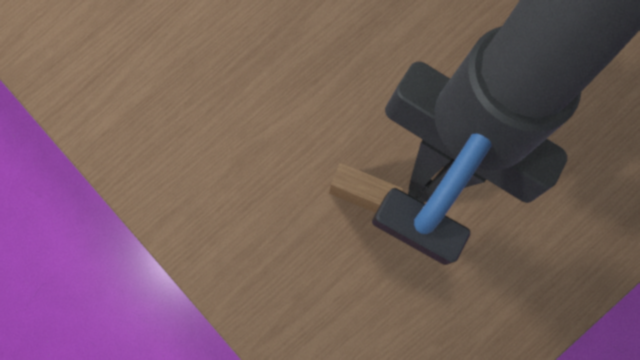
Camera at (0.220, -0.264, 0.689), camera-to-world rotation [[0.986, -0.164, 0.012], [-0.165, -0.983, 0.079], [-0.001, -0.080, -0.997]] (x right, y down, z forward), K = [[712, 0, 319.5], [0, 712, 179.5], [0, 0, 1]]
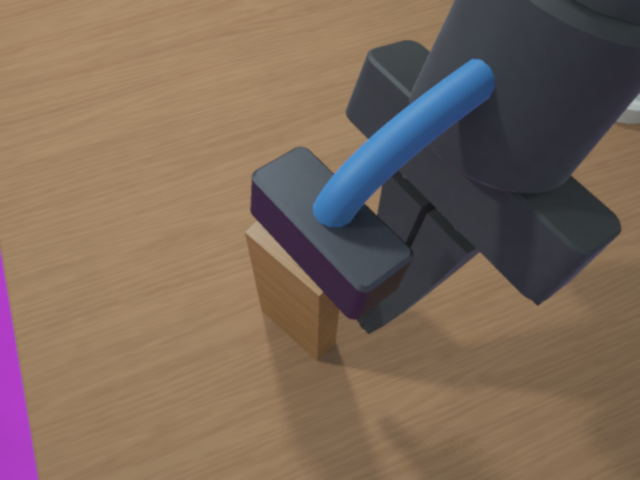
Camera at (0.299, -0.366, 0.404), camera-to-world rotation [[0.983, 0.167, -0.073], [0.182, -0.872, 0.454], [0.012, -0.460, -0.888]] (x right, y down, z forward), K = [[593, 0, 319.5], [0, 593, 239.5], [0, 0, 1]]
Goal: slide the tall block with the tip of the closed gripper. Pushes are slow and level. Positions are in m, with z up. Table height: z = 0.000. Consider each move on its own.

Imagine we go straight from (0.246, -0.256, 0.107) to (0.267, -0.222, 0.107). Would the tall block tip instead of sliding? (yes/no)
yes

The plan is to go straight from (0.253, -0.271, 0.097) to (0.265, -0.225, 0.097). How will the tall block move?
It starts to tip over.

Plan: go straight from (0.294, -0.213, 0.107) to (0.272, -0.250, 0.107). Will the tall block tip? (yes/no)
yes

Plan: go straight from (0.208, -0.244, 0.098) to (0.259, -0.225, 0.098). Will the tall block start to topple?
Yes.
